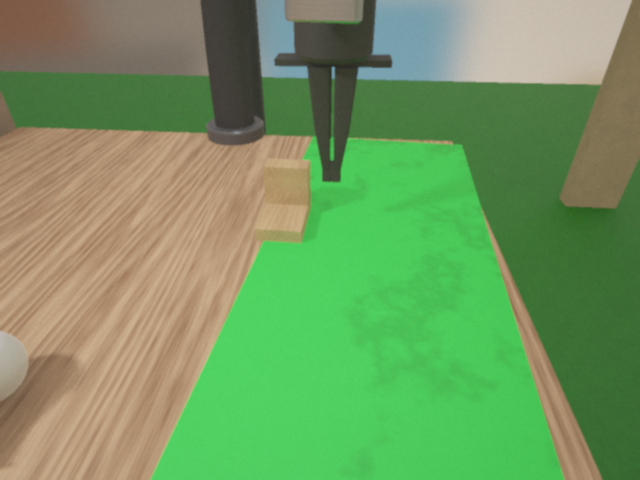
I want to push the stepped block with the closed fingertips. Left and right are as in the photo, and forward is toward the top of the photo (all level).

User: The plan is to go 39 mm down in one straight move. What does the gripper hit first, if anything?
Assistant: Nothing
